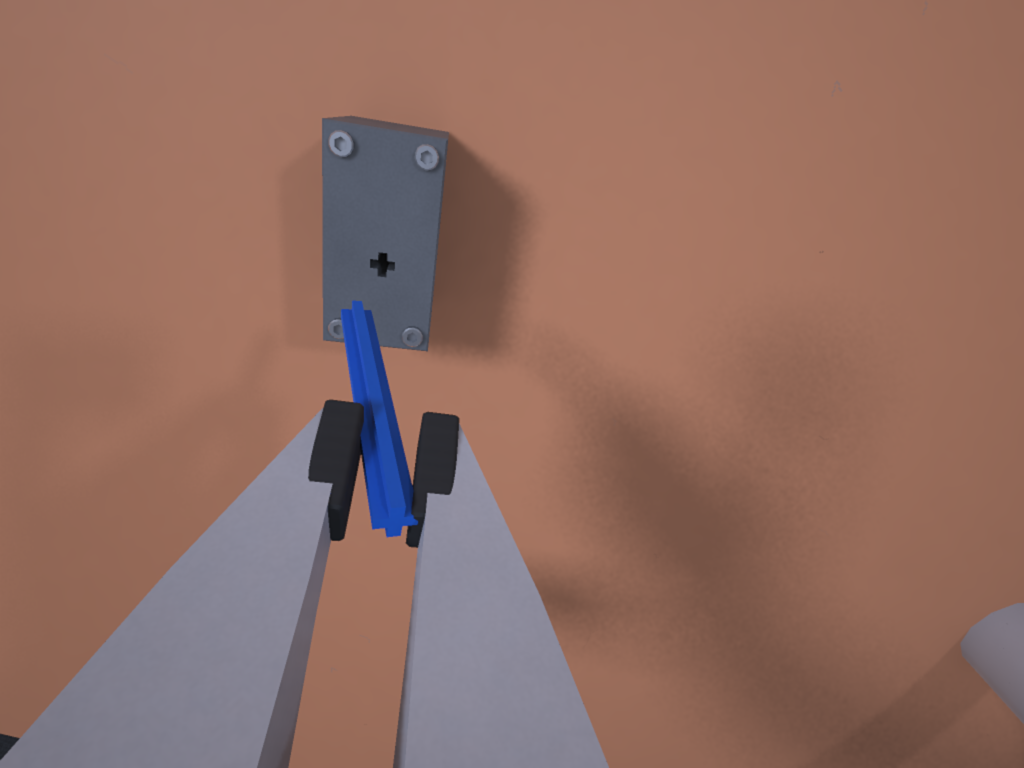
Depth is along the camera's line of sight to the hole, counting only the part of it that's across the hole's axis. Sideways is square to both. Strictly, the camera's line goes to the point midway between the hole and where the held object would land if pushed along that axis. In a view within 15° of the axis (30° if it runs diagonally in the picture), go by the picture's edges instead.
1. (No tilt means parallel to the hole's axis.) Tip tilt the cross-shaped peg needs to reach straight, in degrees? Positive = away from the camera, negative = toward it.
+4°
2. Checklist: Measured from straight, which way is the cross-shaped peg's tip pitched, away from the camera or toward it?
The tip is pitched 4° toward the camera.
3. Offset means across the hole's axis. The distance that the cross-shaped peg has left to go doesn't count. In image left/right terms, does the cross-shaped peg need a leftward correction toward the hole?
No
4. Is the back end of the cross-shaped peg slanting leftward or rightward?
It slants rightward.
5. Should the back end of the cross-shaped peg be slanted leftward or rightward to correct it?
It should be slanted leftward.
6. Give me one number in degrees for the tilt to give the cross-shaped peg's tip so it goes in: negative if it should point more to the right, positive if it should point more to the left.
-17°
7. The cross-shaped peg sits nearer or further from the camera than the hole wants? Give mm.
Further, 1.7 mm.
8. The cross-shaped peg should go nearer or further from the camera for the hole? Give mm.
Nearer, 1.7 mm.
